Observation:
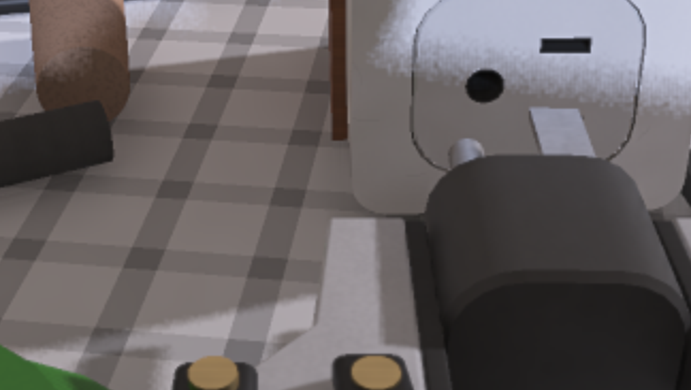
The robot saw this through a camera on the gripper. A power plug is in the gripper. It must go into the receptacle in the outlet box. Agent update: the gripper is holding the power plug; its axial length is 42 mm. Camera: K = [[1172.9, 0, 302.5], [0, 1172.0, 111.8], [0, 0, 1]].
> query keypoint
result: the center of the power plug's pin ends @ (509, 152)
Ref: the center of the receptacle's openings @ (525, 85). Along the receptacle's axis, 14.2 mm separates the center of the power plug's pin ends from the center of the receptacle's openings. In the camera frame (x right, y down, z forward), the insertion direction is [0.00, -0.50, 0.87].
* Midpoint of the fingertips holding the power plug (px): (533, 259)
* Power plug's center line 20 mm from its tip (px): (531, 240)
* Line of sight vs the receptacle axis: 30°
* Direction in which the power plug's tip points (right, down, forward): [0.02, -0.50, 0.87]
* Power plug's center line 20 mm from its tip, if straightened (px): (534, 240)
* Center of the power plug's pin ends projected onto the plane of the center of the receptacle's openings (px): (494, 100)

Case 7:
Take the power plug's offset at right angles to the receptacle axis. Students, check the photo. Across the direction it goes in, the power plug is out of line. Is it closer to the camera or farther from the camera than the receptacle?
Farther

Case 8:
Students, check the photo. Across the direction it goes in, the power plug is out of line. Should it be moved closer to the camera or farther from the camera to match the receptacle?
Closer

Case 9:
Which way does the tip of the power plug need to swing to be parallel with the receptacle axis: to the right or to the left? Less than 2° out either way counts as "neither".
neither
